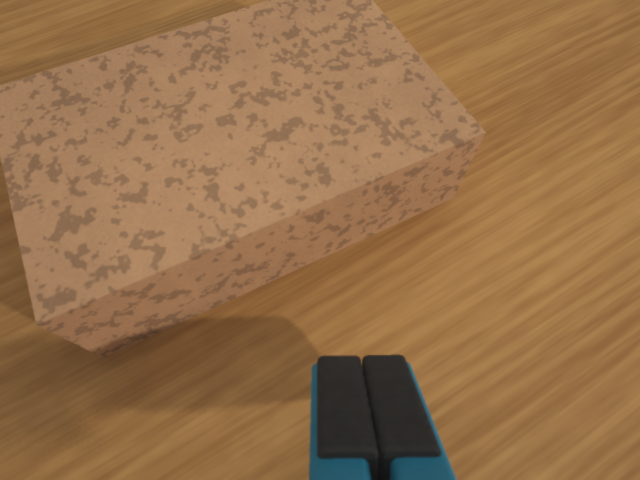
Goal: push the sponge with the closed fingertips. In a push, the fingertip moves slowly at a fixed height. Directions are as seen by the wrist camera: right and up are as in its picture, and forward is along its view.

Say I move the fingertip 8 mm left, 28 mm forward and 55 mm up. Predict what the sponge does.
It slides, and turns counterclockwise by about 25° (seen from above).
